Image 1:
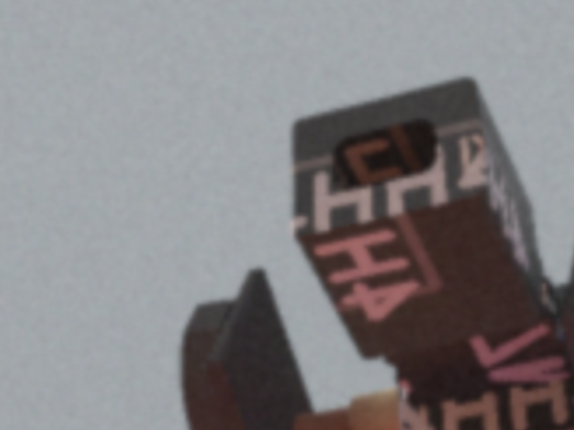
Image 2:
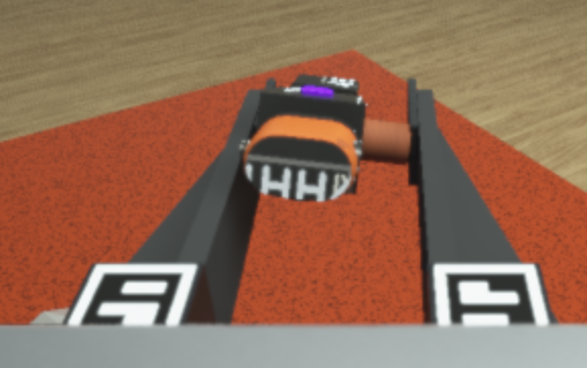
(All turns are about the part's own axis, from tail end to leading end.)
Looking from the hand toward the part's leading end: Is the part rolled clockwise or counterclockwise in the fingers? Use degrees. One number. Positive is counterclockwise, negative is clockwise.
-6.9
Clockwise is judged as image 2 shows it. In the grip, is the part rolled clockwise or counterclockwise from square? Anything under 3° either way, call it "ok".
Clockwise
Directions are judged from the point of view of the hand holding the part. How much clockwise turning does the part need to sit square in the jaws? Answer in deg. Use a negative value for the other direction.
-6.9
